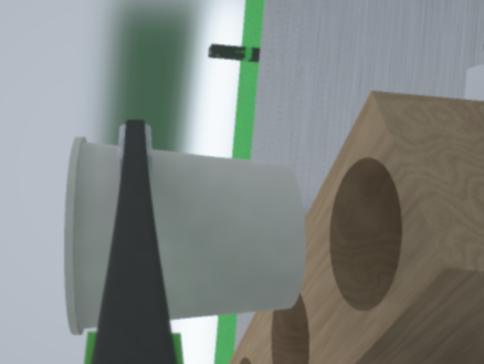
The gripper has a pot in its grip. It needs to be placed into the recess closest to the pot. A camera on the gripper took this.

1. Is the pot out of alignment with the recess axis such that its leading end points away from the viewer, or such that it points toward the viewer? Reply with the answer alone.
Toward
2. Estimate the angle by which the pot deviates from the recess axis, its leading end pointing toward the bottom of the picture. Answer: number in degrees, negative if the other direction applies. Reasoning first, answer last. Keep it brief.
Leading end at x=282, y=234
50 mm back along its center line: x=100, y=233
If it were straight, that would be at x=101, y=219
The difference has a component of 14.8 px toward the bottom of the picture
At about 3.68 px/mm, that's 14.8 / 3.68 = 4.0 mm
Its tail end leans asin(4.0 / 50) = 5° that way, so its leading end points toward the top of the picture
Final answer: -5
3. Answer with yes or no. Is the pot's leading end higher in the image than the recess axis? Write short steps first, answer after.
Leading end at x=282, y=234, recess at x=360, y=233
Gap along the axis ≈ 22.5 mm
Pushed straight in, it lands at x=363, y=242
Its miss has a component of 8.7 px toward the bottom of the picture
Scale that way ≈ 3.63 px/mm
Offset = 8.7 / 3.63 = 2.4 mm
Final answer: No
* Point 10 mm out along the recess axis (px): x=325, y=229
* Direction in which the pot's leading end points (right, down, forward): [1.00, 0.00, -0.01]
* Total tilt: 5°
